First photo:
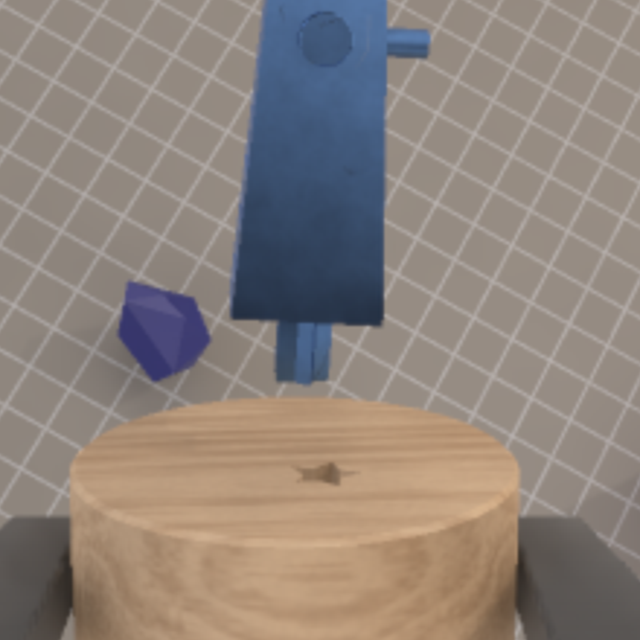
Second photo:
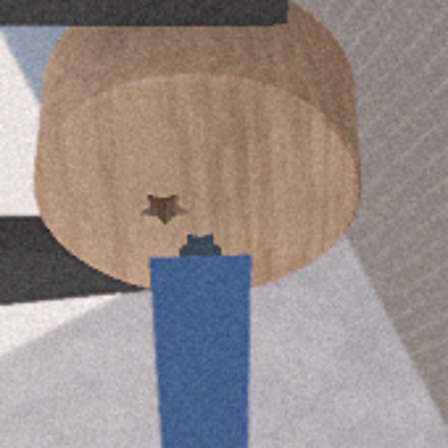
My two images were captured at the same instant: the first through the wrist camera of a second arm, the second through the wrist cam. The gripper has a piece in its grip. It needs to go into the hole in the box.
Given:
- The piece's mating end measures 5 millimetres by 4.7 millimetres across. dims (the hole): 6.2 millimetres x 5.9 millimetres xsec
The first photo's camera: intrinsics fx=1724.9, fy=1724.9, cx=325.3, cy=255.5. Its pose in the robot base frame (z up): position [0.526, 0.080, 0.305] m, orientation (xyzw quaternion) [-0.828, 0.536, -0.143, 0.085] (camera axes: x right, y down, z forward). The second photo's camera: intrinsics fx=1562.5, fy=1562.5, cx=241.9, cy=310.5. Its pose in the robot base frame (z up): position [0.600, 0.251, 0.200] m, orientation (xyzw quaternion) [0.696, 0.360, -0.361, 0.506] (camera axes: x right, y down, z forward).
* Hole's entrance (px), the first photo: (323, 474)
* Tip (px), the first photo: (298, 379)
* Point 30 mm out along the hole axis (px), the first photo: (325, 126)
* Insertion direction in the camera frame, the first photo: [0.00, 0.98, 0.21]
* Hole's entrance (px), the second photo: (164, 208)
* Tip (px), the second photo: (200, 243)
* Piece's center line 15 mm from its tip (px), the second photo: (202, 352)
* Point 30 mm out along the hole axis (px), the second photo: (158, 416)
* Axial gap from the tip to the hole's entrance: 7 mm
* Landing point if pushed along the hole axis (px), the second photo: (200, 197)
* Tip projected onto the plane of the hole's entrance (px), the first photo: (298, 457)
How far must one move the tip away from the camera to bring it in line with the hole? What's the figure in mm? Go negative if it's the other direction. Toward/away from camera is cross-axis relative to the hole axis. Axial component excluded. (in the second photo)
2
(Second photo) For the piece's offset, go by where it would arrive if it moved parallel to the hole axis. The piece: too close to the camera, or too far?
Too close
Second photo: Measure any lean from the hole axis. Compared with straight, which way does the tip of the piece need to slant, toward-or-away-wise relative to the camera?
Away from the camera
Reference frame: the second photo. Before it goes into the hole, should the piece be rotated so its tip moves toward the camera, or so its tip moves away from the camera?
It should be rotated so its tip moves away from the camera.
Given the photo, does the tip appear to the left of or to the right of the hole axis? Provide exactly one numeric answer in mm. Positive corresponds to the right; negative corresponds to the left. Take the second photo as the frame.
4
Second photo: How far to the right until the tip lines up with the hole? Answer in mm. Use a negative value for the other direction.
-4
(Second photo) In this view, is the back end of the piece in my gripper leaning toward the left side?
No
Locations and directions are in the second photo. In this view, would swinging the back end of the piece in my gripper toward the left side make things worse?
No
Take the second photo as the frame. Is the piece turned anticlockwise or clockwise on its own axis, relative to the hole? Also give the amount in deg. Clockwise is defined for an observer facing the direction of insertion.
1.2° clockwise
